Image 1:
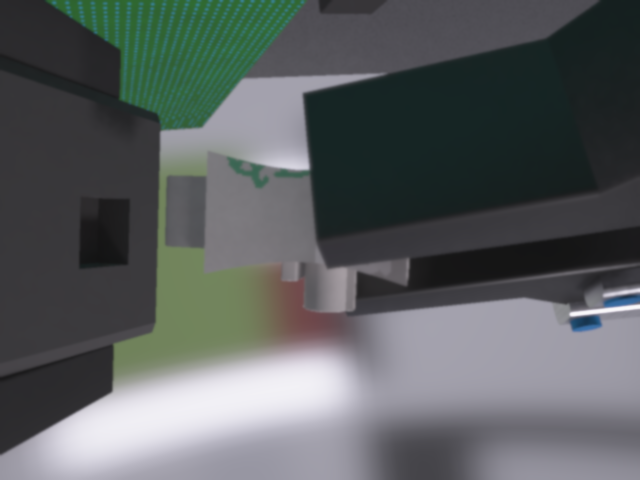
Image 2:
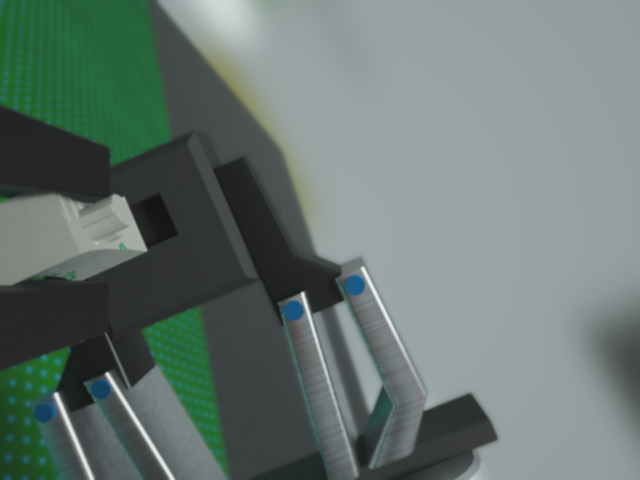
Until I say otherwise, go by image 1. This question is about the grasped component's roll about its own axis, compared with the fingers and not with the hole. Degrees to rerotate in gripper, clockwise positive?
+24°
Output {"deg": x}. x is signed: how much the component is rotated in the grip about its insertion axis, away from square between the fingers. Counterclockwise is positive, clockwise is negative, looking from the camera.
{"deg": 24}
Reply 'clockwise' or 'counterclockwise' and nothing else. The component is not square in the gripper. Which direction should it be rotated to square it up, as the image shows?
clockwise
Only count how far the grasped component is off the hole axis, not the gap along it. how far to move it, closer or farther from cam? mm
farther, 1.3 mm
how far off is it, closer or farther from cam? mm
closer, 1.3 mm
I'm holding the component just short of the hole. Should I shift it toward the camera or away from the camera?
I should shift it away from the camera.
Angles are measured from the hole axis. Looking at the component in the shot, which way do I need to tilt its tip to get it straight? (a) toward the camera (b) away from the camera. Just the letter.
b
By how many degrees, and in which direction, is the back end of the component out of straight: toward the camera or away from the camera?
7°, away from the camera
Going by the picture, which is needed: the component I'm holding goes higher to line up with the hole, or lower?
lower
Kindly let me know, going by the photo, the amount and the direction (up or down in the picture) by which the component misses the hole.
Up, 3.2 mm
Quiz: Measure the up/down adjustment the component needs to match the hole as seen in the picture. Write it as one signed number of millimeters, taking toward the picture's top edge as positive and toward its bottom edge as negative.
-3.2 mm
